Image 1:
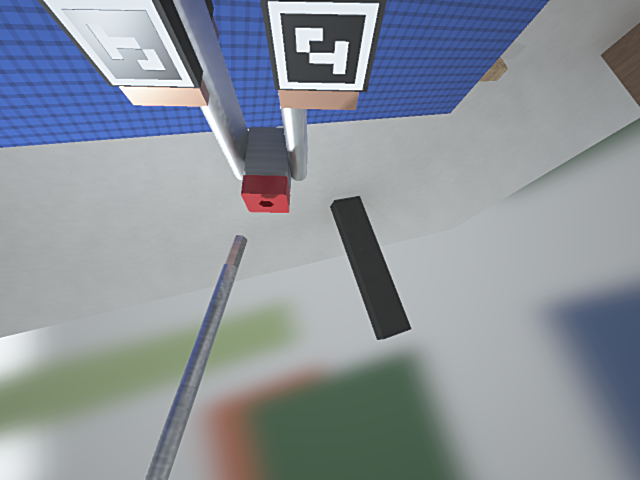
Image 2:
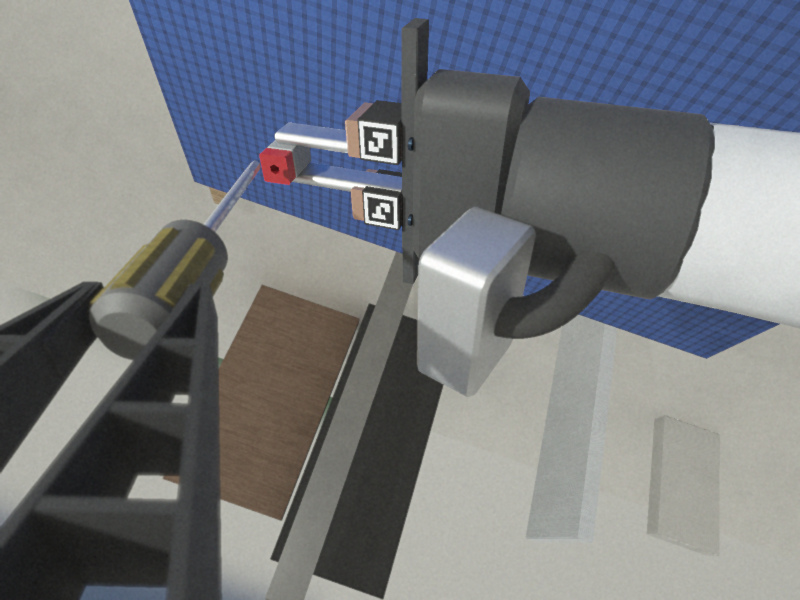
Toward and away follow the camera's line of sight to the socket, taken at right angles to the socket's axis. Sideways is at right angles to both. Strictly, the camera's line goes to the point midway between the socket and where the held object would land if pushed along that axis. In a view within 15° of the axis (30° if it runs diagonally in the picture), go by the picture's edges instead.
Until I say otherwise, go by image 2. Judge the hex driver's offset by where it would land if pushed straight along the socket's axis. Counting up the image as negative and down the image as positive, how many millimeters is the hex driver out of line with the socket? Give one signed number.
-6.2 mm
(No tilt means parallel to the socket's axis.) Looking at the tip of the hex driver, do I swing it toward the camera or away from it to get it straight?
Toward
